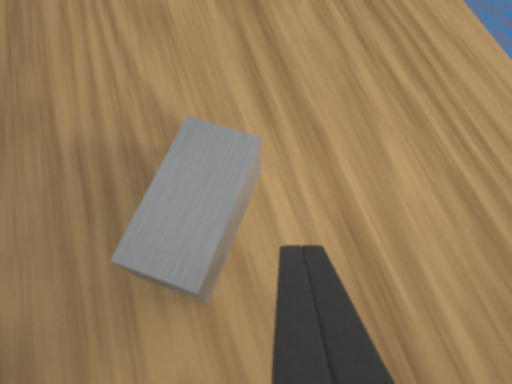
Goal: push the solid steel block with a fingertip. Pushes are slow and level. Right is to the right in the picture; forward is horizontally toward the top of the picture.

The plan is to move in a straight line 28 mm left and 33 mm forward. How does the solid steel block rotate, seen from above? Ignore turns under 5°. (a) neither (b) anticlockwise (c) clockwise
b

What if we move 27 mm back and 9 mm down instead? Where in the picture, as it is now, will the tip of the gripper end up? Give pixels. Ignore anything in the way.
(302, 361)

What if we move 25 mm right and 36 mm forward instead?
(374, 137)

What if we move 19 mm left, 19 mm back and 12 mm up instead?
(225, 320)
